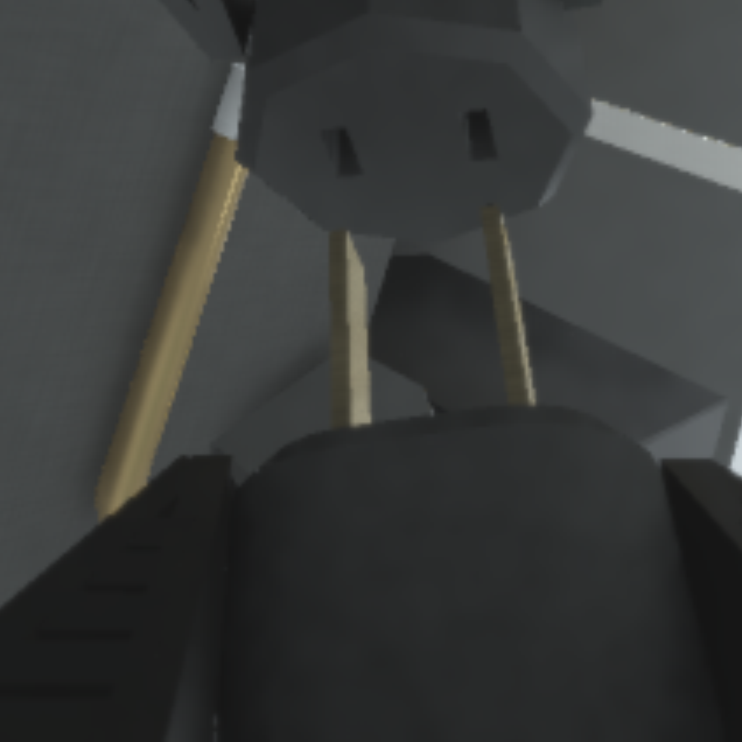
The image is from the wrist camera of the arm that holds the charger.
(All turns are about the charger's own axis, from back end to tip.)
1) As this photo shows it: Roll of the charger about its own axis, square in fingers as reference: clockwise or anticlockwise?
anticlockwise

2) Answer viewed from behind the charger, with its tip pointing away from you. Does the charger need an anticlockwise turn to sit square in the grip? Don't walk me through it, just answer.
no

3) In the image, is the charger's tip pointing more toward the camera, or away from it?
away
